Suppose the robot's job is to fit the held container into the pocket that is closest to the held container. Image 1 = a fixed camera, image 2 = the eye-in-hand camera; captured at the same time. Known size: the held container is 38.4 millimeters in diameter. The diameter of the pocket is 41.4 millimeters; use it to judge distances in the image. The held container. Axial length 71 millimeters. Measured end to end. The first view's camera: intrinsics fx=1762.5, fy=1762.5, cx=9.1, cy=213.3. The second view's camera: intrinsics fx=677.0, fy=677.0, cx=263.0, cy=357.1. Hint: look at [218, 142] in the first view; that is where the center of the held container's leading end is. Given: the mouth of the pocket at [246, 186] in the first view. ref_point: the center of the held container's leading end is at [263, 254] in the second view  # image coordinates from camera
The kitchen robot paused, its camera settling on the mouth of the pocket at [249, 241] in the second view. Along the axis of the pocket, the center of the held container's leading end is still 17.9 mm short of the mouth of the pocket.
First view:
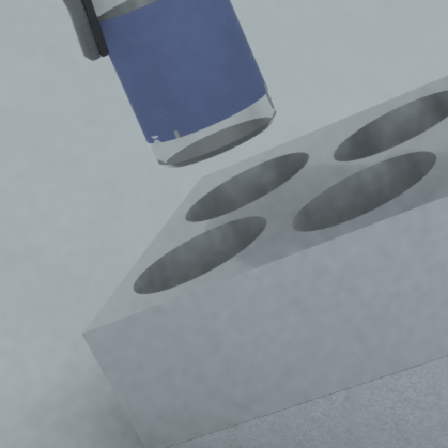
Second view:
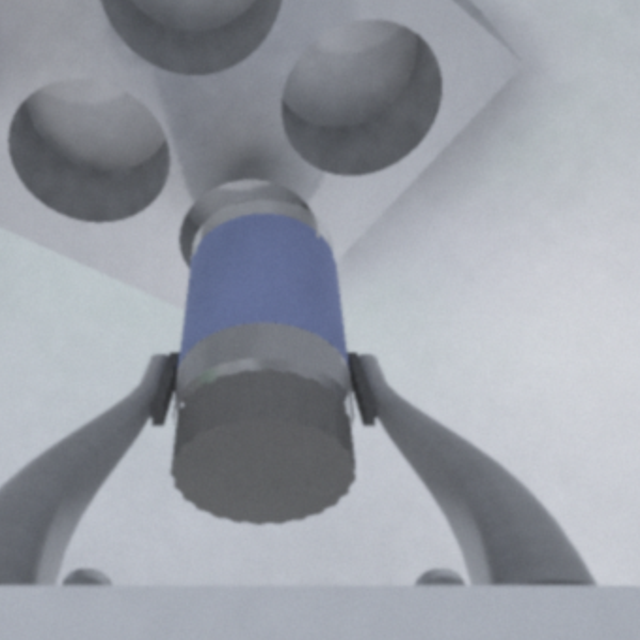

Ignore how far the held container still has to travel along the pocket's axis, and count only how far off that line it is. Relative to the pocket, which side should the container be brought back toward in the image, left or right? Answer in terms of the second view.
Left
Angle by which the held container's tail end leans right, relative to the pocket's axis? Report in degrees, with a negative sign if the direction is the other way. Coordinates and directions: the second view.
-4
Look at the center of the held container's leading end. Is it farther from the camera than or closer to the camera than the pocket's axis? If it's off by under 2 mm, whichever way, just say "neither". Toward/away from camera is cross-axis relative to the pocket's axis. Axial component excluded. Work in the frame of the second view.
closer
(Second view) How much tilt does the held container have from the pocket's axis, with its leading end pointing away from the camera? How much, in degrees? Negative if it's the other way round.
1
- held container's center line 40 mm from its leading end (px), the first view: [164, 18]
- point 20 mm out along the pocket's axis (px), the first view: [216, 129]
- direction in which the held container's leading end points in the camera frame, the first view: [0.41, 0.89, 0.18]
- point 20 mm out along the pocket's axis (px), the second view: [253, 284]
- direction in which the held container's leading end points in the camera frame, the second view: [0.00, -0.72, 0.70]
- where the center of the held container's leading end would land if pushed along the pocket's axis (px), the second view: [258, 216]
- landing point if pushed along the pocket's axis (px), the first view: [246, 194]
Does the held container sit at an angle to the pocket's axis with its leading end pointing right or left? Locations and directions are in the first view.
left
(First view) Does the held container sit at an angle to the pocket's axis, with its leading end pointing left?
yes
